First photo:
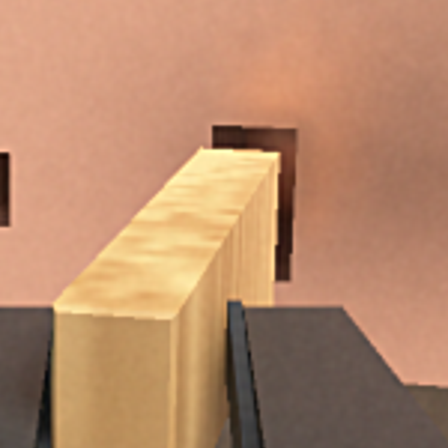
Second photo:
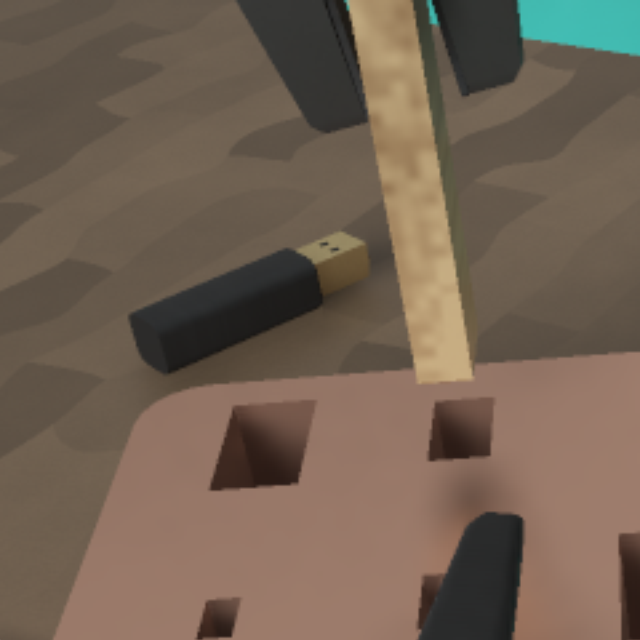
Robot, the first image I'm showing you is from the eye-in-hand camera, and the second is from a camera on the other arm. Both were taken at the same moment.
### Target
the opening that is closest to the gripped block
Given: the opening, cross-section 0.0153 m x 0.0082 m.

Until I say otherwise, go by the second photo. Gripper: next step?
It's lined up and straight, so slide it straight in.
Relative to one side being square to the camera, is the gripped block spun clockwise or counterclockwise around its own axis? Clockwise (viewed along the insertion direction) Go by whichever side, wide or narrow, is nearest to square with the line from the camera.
clockwise
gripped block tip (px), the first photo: [237, 226]
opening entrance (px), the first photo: [251, 204]
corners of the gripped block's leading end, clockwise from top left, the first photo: [201, 147], [279, 151], [273, 304], [197, 299]
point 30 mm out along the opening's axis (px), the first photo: [205, 279]
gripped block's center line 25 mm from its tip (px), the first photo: [193, 298]
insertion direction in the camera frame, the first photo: [0.19, -0.24, 0.95]
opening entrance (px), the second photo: [461, 428]
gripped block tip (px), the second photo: [449, 356]
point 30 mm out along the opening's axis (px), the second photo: [426, 221]
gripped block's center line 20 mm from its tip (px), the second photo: [425, 213]
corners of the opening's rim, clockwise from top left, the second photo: [434, 401], [494, 396], [490, 456], [427, 461]
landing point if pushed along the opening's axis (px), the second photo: [461, 428]
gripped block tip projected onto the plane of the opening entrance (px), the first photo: [252, 203]
